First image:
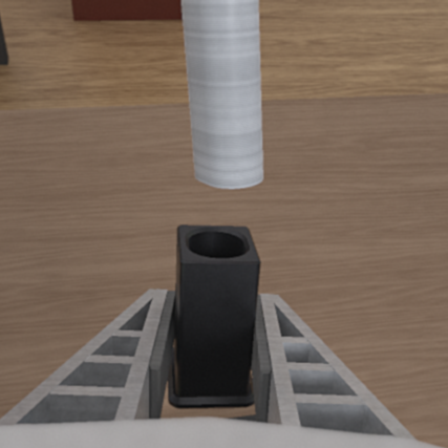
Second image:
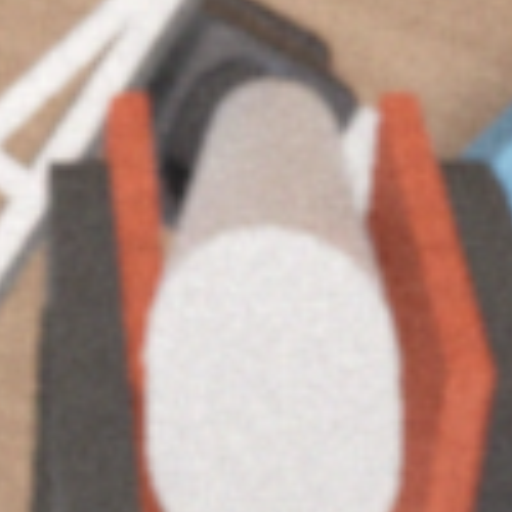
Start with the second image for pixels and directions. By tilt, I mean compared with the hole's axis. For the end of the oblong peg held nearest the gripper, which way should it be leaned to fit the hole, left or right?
right
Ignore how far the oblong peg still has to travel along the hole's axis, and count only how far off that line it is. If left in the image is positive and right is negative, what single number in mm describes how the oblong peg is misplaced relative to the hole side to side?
-2.0 mm
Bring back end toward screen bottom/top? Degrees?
Toward screen bottom, 3°
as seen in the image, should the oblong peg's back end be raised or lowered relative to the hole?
it should be lowered.
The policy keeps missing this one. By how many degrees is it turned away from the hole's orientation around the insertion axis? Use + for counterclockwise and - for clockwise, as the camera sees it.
29°
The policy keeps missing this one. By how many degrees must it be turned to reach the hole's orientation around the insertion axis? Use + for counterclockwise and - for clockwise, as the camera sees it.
-29°
